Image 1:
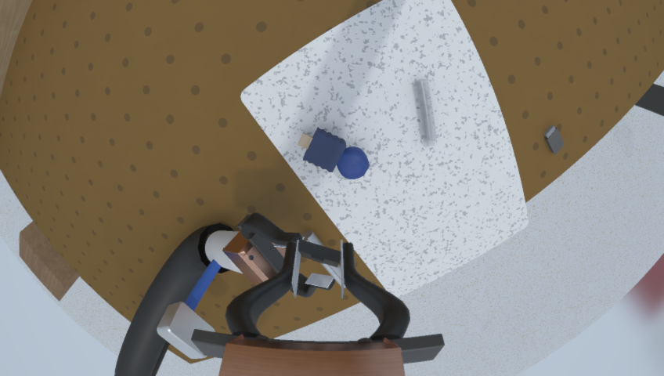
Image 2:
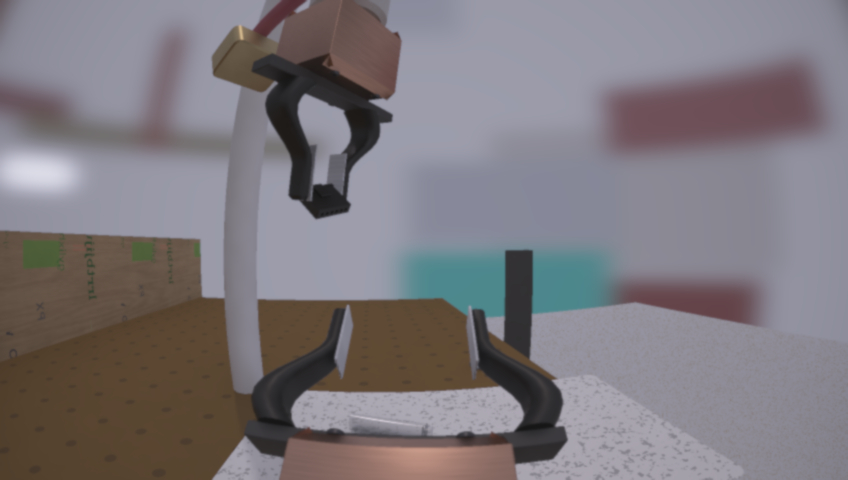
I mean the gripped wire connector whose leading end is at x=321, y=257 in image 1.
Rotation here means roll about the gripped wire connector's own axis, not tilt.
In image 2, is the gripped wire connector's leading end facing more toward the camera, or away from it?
Toward
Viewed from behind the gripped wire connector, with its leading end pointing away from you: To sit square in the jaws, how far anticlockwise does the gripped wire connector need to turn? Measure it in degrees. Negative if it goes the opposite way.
16.9
